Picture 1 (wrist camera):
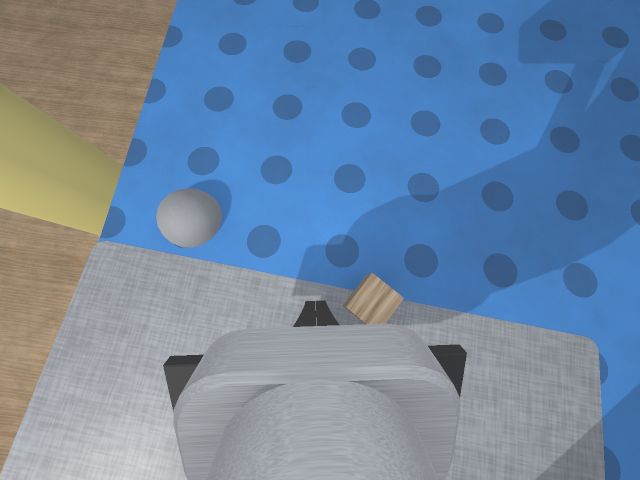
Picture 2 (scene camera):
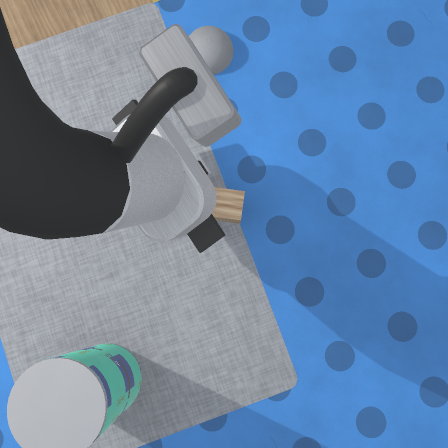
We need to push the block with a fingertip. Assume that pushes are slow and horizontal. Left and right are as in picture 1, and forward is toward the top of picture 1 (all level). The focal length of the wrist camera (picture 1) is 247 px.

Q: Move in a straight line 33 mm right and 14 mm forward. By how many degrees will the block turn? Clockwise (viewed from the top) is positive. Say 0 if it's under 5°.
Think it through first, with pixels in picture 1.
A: The push goes from (315, 310) to (370, 286).
In picture 1, it goes mostly right.
The center of mass is at (371, 302).
The push's line passes above the center of mass.
Pushing right, above the center of mass, turns it clockwise.
Answer: 35

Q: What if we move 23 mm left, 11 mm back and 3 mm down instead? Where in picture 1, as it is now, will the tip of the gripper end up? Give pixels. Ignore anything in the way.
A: (277, 328)

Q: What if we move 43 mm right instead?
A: (386, 310)

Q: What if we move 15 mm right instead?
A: (340, 310)

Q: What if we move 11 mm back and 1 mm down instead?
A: (315, 329)
